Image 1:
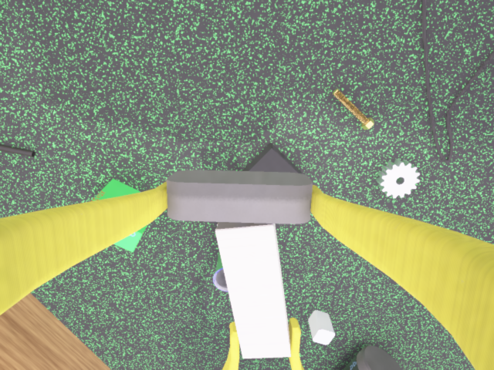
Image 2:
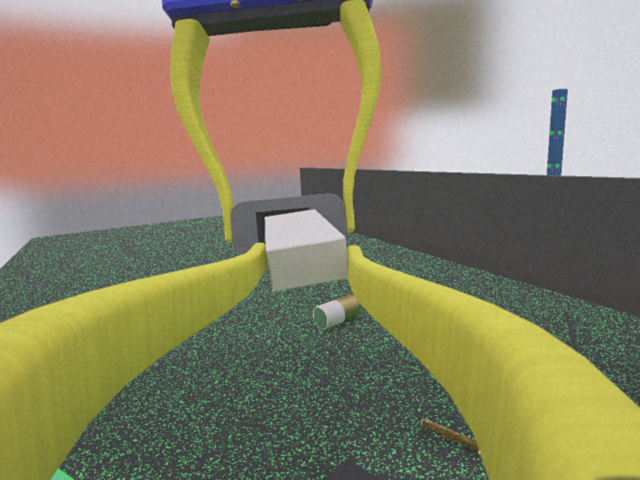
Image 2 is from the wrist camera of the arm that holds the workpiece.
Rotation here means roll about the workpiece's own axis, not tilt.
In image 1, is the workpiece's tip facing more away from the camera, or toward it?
Toward
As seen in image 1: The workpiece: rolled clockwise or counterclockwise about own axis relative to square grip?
Clockwise
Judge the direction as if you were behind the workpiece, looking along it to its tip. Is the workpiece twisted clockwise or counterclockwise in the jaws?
Counterclockwise
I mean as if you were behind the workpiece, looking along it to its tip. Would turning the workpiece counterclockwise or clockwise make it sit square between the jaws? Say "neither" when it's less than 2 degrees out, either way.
Clockwise
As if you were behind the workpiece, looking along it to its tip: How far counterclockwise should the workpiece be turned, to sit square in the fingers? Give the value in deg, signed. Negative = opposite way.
-9
